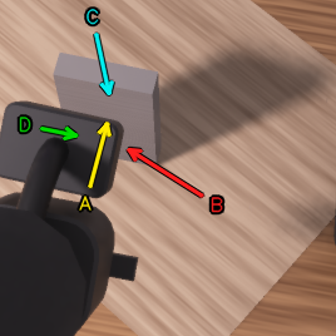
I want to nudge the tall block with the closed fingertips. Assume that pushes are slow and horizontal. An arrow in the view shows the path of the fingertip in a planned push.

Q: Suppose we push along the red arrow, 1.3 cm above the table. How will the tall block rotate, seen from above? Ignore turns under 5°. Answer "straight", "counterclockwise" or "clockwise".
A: counterclockwise
